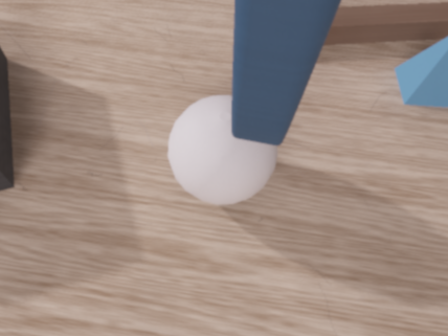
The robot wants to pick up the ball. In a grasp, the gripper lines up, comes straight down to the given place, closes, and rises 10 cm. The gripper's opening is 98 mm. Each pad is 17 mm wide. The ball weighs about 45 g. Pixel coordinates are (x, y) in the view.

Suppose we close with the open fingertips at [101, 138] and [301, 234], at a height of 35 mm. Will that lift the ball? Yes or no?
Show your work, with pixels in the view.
Way in: clear.
The fingers overlap it by 9 mm from their tips.
They meet a corner or a slope.
That's too steep for friction to hold.
Answer: No
